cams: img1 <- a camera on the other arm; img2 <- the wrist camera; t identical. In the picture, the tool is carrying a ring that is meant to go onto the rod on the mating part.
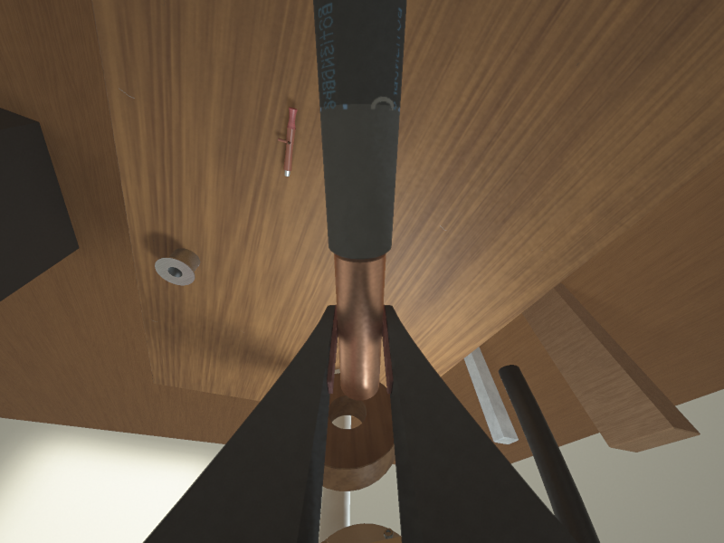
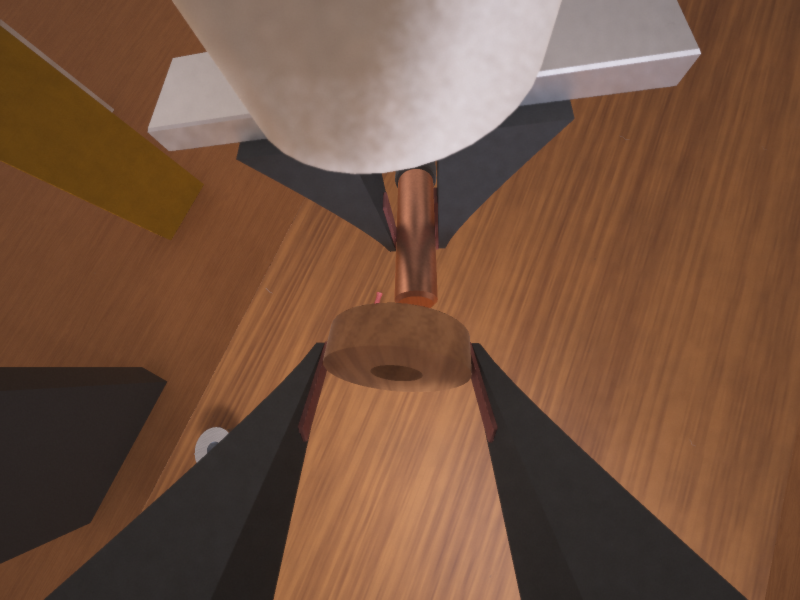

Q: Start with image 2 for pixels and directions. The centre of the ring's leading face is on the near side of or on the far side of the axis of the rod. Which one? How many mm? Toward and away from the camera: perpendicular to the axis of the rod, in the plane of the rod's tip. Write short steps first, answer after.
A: Image 2: leading end at (399, 337), rod at (416, 304)
Image 1: leading end at (347, 411), rod at (360, 385)
Let g be the gap along the axis, d the offset away from image 2's camera, and s the offset to the right in image 2
s ≈ -5.8 mm
In image 2 it looks 11.7 mm out along the axis: 0.91 g + 0.41 d + 0.01 s = 11.7
In image 1 it looks 10.5 mm out along the axis: 0.62 g - 0.78 d - 0.09 s = 10.5
Solving: g = 13.8 mm, d = -1.9 mm
So: 1.9 mm to the near side
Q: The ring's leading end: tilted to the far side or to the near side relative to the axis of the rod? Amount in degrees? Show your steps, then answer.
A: If it were straight, the ring would be seen about 72° from end-on
It's seen about 66° from end-on
Its back end leans 72 - 66 = 6° to the near side, so its leading end points to the far side
So: 6° to the far side
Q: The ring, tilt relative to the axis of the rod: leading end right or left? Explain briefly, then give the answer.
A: Leading end at (399, 337)
10 mm back along its center line: (397, 364)
If it were straight, that would be at (399, 365)
The difference has a component of 1.7 px left
At about 2.98 px/mm, that's 1.7 / 2.98 = 0.6 mm
Its back end leans asin(0.6 / 10) = 3° that way, so its leading end points right
So: Right
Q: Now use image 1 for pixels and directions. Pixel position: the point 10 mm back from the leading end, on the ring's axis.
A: (346, 427)
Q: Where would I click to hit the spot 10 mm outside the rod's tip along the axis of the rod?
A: (360, 400)
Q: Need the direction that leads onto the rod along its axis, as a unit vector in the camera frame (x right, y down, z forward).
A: [0.00, -0.88, -0.47]
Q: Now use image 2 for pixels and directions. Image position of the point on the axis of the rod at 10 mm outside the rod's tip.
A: (416, 329)
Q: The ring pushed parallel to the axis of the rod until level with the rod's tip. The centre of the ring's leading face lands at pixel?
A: (400, 301)
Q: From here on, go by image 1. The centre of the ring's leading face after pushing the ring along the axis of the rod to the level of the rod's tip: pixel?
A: (346, 390)
